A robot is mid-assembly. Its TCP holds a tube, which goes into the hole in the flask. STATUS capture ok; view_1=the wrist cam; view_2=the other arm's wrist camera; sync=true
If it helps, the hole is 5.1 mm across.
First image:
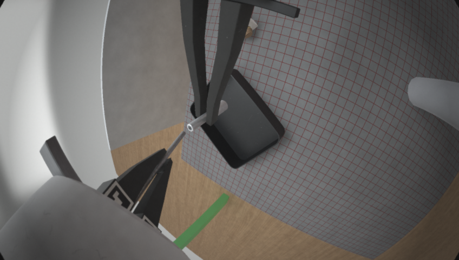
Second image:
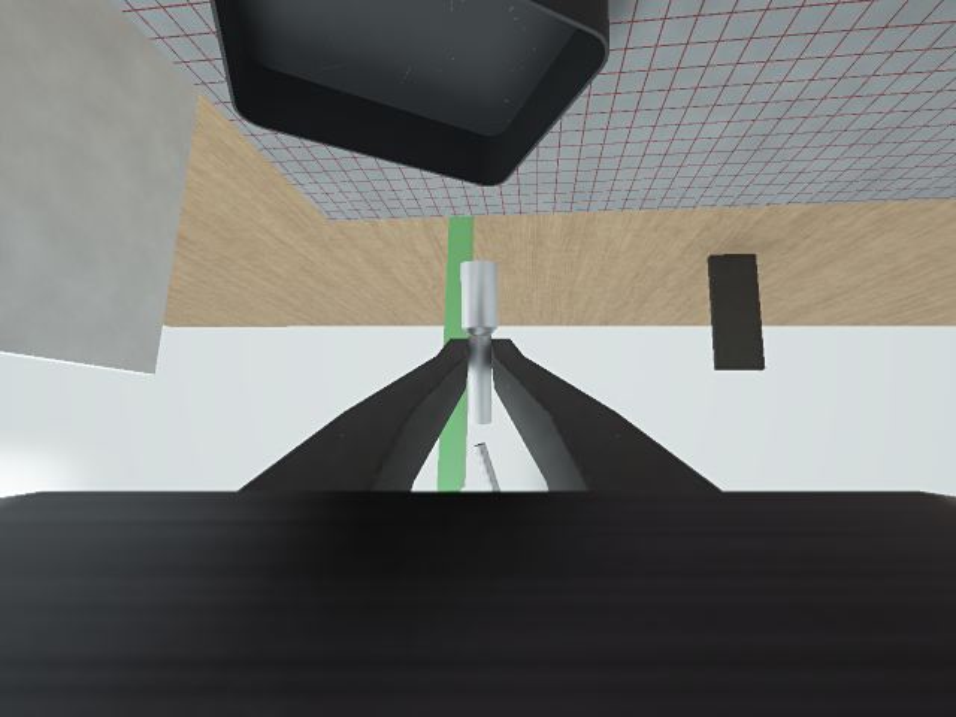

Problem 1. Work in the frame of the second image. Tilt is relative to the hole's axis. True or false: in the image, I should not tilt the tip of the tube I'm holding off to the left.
True
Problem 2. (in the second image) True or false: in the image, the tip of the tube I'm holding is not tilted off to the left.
False
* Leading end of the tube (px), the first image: [183, 132]
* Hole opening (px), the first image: [189, 128]
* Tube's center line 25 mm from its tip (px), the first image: [170, 150]
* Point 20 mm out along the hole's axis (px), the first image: [174, 138]
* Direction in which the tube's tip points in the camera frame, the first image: [0.26, -0.57, 0.78]
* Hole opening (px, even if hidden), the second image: [480, 422]
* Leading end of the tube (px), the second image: [479, 444]
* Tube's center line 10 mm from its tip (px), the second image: [488, 471]
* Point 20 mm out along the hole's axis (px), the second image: [480, 478]
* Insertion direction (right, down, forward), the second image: [0.00, -1.00, -0.07]
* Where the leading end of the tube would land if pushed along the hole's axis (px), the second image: [479, 422]
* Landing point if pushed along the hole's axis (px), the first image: [189, 128]
